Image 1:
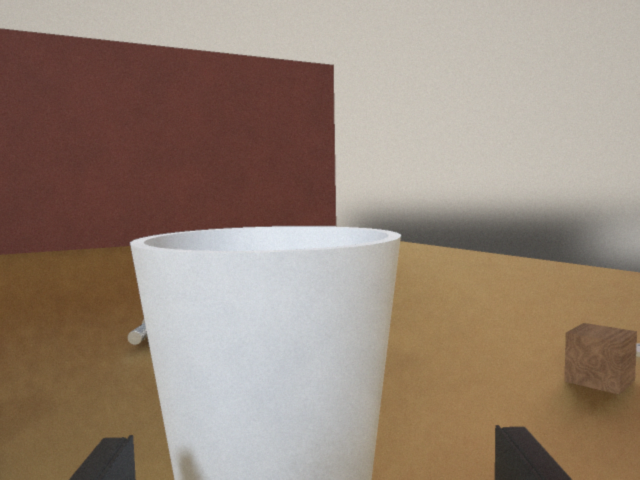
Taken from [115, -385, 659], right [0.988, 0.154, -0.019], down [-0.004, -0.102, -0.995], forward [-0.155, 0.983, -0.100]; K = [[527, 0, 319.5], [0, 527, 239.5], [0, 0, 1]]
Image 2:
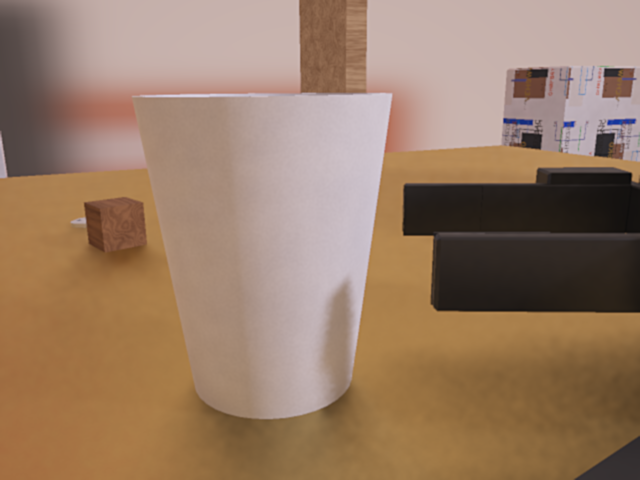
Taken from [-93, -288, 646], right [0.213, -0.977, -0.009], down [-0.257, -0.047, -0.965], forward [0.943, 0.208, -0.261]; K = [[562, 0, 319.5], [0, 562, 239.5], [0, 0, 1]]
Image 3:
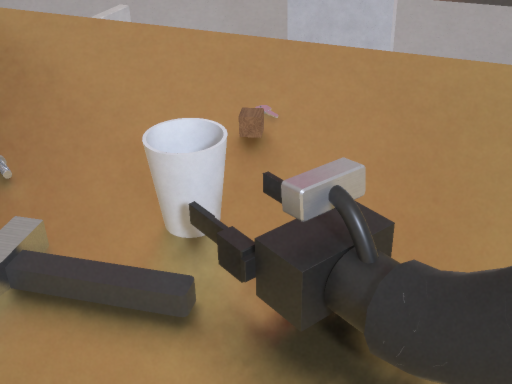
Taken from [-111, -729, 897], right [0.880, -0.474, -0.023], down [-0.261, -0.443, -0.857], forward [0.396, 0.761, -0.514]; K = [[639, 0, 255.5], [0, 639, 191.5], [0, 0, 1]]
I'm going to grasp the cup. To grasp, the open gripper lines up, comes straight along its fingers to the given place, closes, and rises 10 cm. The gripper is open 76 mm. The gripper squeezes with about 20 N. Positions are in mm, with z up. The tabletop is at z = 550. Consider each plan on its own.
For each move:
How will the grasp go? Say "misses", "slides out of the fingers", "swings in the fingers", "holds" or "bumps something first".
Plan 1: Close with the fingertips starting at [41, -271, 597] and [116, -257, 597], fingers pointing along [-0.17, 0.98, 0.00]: slides out of the fingers
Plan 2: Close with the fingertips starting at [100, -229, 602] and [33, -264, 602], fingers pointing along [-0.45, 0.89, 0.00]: bumps something first
